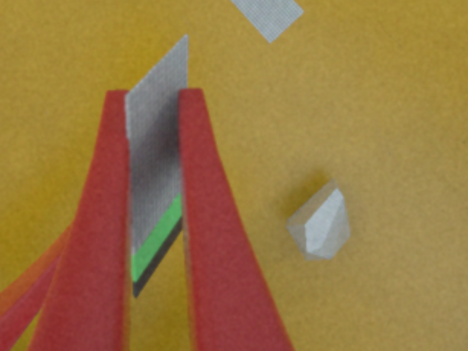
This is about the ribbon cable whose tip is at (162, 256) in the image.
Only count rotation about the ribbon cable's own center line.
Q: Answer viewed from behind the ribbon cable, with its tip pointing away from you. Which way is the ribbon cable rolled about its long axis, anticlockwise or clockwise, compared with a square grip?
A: Clockwise
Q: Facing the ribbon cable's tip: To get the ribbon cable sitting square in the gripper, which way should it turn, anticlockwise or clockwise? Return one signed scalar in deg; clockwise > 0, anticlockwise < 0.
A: +31.0
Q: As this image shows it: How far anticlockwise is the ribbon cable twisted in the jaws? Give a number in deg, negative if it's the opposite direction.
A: -31.0
